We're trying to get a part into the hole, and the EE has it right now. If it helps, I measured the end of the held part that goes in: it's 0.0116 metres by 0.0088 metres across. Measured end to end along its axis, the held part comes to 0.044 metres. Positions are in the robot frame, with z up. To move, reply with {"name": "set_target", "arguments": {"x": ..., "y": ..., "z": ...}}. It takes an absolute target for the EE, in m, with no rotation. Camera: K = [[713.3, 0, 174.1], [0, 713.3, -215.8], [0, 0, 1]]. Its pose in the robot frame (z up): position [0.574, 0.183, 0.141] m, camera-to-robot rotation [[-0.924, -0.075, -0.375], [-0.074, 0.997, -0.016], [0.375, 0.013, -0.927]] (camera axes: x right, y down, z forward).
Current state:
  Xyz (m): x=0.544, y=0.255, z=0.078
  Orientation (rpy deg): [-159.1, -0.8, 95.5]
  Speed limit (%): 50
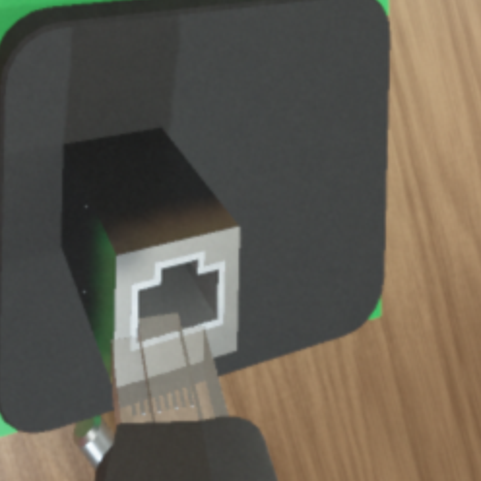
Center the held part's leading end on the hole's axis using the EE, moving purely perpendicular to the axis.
{"name": "set_target", "arguments": {"x": 0.537, "y": 0.257, "z": 0.078}}
